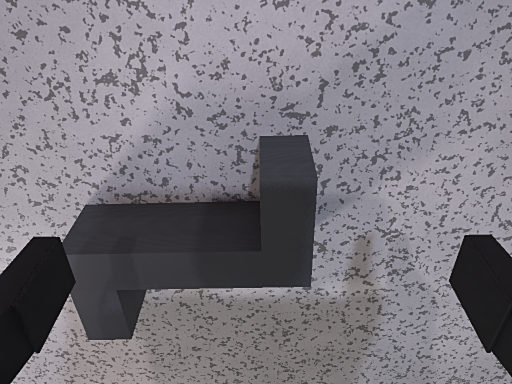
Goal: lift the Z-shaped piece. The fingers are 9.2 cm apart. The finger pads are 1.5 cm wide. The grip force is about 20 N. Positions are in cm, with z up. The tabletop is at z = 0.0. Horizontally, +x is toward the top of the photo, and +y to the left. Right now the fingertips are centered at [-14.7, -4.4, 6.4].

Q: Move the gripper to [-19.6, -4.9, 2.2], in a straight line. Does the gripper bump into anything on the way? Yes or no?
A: Yes

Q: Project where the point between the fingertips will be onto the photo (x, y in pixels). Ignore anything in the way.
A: [274, 278]

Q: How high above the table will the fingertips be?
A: 2.2 cm

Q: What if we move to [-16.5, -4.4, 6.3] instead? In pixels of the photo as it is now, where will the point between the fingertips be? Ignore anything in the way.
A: [260, 308]

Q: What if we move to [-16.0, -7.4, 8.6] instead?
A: [404, 379]
